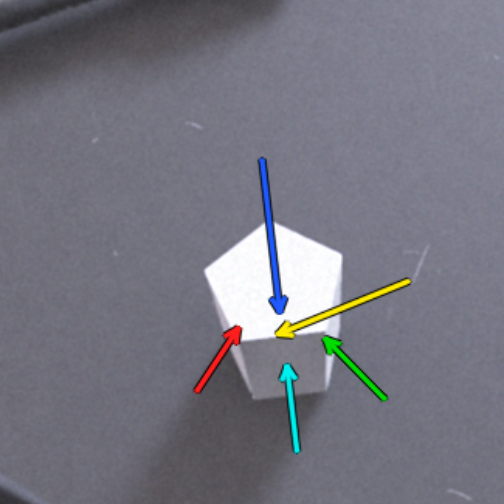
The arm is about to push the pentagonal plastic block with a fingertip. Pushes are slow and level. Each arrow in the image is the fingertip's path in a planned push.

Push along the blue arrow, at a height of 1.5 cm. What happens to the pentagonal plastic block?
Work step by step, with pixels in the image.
The push goes from (262, 160) to (279, 311).
In the image, it goes mostly down.
The center of mass is at (281, 319). Projected to the push's height, it's at (282, 330).
The push's line passes through the center of mass.
Pushing down, through the center of mass, slides it with almost no turn.
Answer: It slides along with almost no turn.
